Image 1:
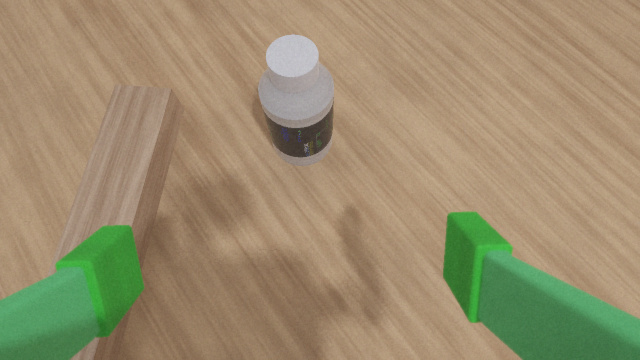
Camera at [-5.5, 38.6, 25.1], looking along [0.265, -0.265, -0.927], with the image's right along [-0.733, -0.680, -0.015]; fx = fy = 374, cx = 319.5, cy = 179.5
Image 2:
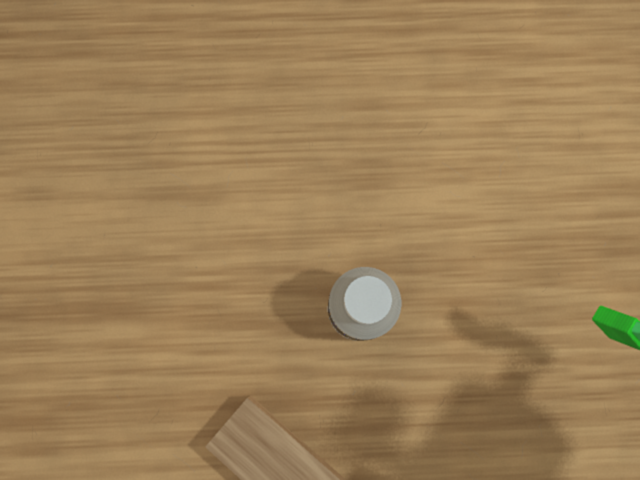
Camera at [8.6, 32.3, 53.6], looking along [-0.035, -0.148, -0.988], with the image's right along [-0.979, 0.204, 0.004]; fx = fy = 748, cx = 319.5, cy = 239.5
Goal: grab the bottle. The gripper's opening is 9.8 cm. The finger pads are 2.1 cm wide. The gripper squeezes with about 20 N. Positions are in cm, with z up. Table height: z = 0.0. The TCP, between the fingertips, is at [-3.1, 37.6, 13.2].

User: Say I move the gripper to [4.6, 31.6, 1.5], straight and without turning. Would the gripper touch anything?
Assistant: No

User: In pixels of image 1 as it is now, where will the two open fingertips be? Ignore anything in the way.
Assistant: [217, 151] and [355, 145]

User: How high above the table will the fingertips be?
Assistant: 1.5 cm

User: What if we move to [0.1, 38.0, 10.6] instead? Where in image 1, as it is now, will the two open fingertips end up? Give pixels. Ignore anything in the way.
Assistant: [112, 222] and [355, 213]

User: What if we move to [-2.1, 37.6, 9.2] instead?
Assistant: [166, 257] and [396, 248]

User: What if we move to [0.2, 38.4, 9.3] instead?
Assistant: [118, 235] and [343, 227]

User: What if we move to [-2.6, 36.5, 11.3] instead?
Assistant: [175, 235] and [435, 225]

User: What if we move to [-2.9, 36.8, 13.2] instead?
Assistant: [154, 235] and [452, 223]

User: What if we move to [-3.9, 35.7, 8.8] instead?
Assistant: [231, 256] and [455, 247]

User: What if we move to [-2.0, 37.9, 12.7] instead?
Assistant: [118, 244] and [407, 233]

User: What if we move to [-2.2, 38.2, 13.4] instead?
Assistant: [101, 252] and [411, 240]
